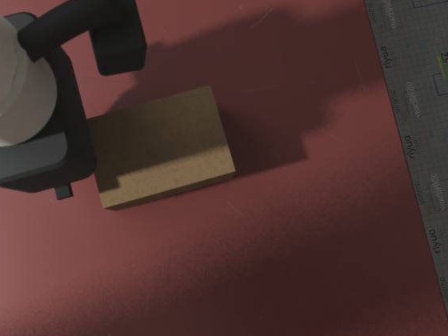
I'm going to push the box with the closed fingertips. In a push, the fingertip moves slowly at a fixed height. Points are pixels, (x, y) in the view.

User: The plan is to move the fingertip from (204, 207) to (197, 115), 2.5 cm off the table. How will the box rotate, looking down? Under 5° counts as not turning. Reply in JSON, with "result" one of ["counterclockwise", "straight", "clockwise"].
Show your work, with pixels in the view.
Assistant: In the view, it goes mostly up.
The center of mass is at (160, 151).
The push's line passes right of the center of mass.
Pushing up, right of the center of mass, turns it counterclockwise.
Answer: {"result": "counterclockwise"}
